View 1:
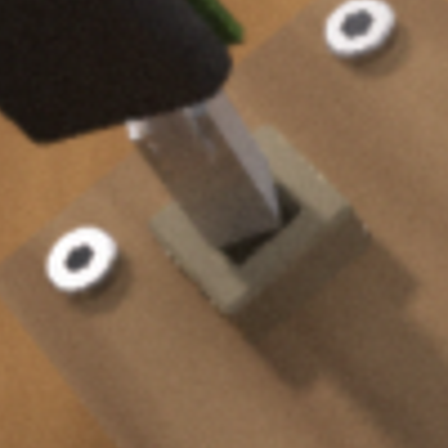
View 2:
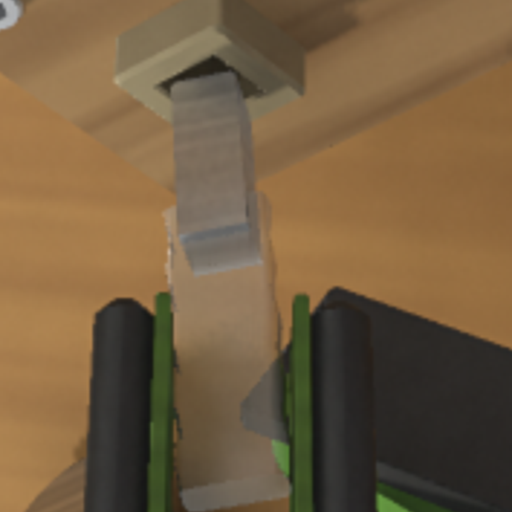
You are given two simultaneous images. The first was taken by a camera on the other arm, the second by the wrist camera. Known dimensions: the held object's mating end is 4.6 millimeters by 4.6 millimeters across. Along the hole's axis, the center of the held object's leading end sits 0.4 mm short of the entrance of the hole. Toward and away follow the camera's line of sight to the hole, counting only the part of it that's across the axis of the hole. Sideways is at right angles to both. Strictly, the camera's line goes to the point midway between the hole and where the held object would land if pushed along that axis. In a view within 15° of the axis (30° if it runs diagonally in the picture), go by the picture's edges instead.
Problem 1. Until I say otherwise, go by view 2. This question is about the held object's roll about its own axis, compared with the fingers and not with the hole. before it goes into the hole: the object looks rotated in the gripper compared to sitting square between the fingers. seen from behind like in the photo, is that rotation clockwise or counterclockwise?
counterclockwise

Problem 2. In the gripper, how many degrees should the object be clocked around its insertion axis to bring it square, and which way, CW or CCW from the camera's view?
14° CW

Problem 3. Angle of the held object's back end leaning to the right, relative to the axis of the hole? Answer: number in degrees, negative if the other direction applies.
4

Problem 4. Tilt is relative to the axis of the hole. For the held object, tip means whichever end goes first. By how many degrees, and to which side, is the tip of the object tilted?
4° to the left

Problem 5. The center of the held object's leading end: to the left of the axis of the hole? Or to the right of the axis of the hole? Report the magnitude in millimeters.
0.0 mm

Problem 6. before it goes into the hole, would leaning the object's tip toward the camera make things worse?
no

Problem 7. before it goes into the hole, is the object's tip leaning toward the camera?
no

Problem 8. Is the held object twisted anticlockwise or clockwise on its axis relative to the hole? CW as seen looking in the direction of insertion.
Clockwise

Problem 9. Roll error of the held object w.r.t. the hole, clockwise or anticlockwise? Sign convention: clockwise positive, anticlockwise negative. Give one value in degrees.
26
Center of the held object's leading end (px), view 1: [243, 210]
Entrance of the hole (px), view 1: [245, 213]
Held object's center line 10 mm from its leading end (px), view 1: [184, 123]
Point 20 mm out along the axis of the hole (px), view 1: [101, 12]
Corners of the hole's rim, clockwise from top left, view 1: [190, 217], [255, 162], [302, 209], [235, 266]
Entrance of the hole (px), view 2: [209, 90]
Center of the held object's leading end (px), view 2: [210, 94]
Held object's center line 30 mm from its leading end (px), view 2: [236, 484]
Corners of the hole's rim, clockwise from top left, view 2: [157, 87], [214, 57], [262, 93], [205, 122]
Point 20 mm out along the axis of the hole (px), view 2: [205, 345]
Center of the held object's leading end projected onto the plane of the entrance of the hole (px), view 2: [210, 90]
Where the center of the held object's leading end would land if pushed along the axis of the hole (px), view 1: [246, 214]
